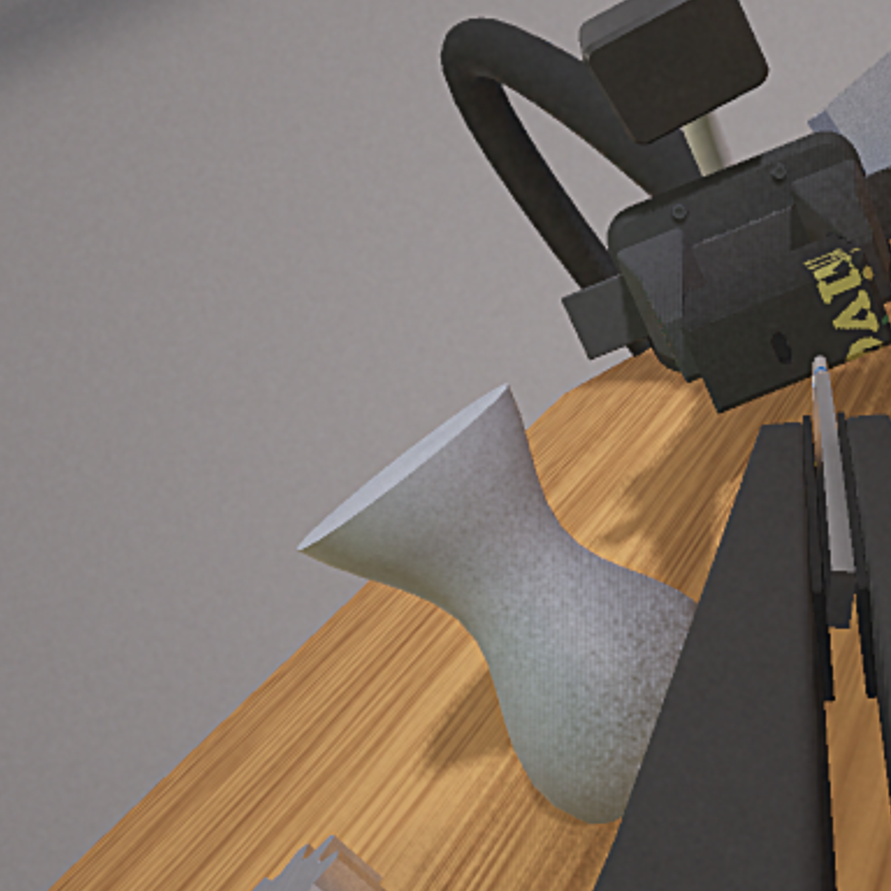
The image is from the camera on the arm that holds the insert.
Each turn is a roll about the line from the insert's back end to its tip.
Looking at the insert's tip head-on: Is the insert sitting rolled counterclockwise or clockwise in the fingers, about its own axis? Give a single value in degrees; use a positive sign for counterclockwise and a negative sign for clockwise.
9.1
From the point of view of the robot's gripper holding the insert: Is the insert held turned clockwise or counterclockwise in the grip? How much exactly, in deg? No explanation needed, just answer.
9.1 degrees clockwise
